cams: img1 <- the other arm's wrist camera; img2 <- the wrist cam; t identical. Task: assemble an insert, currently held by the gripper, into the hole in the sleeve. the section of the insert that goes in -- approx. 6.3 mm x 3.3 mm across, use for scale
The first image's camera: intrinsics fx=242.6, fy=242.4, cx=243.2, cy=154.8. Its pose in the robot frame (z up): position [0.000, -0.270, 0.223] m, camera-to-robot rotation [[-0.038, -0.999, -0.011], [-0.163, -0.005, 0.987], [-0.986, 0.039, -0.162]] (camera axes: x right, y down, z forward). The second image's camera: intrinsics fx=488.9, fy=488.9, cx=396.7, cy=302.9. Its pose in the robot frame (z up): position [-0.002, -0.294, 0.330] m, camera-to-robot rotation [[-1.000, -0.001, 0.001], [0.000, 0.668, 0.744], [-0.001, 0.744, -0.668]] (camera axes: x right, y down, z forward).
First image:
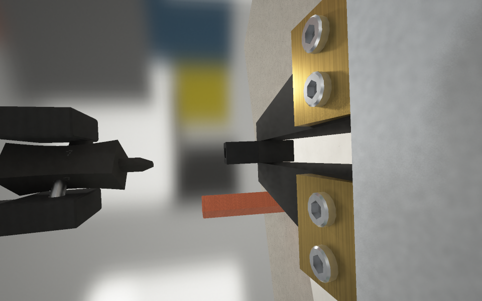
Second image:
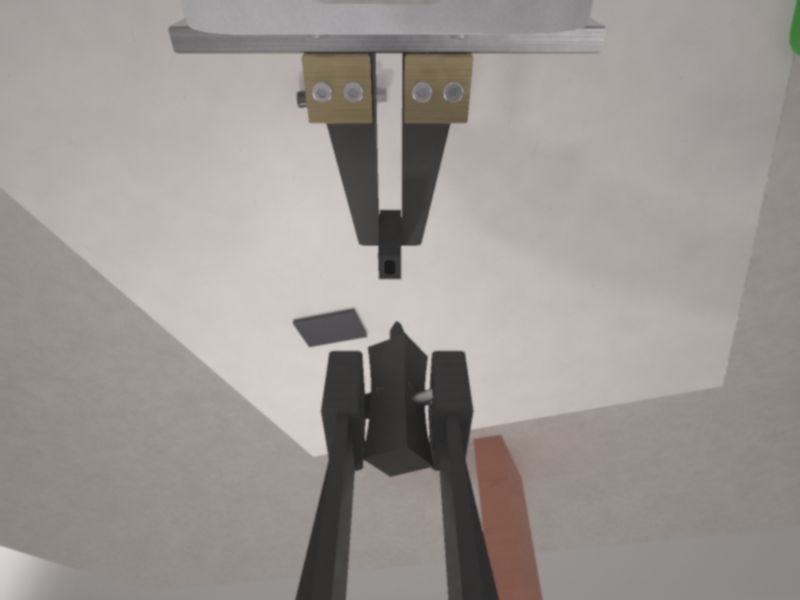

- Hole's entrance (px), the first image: (225, 153)
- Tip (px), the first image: (152, 164)
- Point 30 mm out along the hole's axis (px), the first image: (137, 156)
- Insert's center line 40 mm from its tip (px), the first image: (19, 169)
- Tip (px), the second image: (398, 323)
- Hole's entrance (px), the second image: (389, 267)
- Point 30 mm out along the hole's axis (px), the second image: (388, 341)
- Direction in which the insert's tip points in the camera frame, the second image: [0.00, -0.75, 0.66]
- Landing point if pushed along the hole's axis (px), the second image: (398, 264)
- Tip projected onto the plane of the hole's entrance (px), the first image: (225, 160)
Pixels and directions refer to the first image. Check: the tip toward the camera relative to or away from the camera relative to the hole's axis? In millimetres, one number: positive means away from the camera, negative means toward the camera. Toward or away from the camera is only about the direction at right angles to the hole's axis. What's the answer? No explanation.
-1
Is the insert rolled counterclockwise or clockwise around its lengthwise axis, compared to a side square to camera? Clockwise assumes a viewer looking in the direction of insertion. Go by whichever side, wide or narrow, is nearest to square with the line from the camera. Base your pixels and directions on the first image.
Counterclockwise
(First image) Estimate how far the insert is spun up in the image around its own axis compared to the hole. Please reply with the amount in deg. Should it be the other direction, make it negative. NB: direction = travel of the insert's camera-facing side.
31
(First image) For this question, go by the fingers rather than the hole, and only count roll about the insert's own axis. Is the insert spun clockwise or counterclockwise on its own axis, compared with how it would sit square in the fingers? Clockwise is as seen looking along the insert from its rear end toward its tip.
Counterclockwise
